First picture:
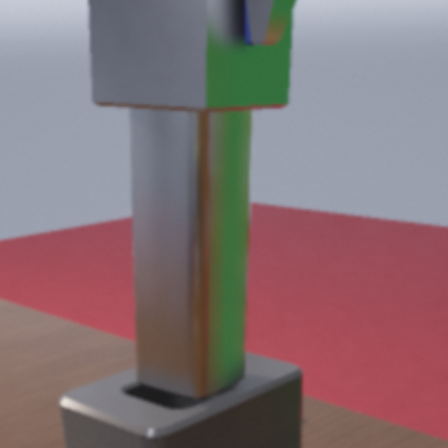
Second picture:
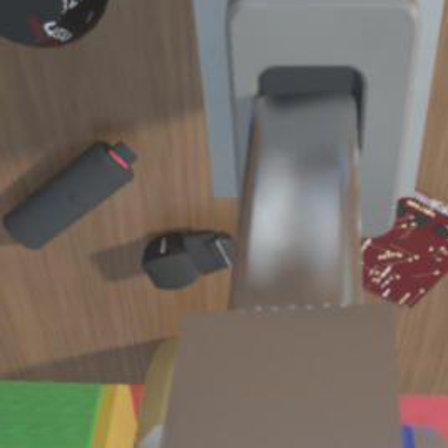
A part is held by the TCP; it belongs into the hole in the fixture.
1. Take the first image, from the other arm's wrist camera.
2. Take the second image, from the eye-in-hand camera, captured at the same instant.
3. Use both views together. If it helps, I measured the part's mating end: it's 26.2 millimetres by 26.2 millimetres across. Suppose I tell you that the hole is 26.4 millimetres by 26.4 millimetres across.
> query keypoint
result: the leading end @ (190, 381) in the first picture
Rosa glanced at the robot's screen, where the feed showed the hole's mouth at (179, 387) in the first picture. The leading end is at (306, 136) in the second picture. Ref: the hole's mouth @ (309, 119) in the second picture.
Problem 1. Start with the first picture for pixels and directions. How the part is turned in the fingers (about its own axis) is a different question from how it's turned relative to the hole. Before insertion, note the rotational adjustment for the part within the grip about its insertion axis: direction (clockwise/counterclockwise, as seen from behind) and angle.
Clockwise, 6°

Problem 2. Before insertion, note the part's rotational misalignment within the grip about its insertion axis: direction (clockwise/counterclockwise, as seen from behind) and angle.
Counterclockwise, 6°

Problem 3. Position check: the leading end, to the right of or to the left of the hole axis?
right

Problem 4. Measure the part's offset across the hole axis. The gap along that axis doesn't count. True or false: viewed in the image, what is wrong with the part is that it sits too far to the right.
True

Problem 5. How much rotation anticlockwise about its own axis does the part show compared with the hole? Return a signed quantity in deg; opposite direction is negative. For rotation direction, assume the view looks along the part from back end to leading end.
+6

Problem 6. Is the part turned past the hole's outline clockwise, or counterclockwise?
counterclockwise

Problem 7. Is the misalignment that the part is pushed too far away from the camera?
Yes

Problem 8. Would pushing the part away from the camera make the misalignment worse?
Yes

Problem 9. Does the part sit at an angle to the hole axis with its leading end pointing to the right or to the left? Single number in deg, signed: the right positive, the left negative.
-3

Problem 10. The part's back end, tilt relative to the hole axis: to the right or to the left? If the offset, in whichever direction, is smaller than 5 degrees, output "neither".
neither

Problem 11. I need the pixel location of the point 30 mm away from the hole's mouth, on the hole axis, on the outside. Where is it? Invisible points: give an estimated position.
(174, 288)

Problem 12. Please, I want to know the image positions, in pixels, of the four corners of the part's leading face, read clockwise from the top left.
(135, 383), (184, 363), (245, 379), (197, 401)

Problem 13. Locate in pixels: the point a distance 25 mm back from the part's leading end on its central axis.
(191, 300)

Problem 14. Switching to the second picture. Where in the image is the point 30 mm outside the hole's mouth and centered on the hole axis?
(311, 191)

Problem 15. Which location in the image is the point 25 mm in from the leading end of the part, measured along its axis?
(304, 198)

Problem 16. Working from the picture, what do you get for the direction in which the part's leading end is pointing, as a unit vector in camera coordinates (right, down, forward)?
[0.03, -0.80, 0.60]

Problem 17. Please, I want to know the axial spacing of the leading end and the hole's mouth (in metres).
0.0008

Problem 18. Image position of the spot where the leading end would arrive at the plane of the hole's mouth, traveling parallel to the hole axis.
(306, 135)

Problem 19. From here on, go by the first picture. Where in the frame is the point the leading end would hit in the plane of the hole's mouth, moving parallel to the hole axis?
(190, 383)

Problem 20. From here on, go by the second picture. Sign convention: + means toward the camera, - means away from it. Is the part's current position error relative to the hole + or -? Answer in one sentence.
The error is -.

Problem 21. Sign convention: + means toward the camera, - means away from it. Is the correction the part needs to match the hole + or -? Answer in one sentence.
The correction is +.

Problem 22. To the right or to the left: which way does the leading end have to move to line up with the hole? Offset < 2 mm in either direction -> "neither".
neither

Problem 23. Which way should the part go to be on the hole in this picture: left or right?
right
